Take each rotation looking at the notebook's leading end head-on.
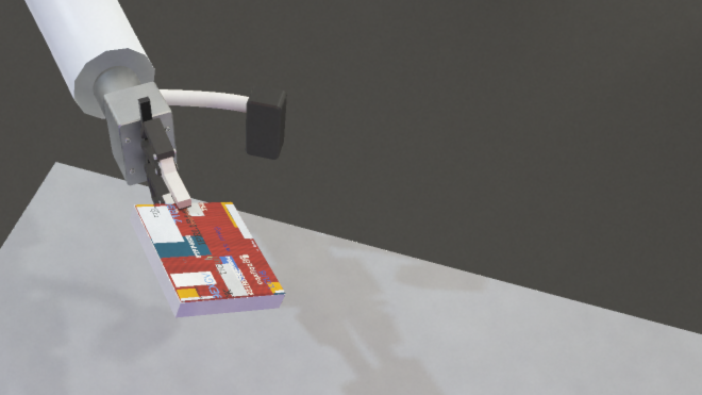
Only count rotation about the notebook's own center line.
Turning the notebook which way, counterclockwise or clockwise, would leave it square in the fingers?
counterclockwise
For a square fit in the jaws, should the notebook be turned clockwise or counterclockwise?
counterclockwise
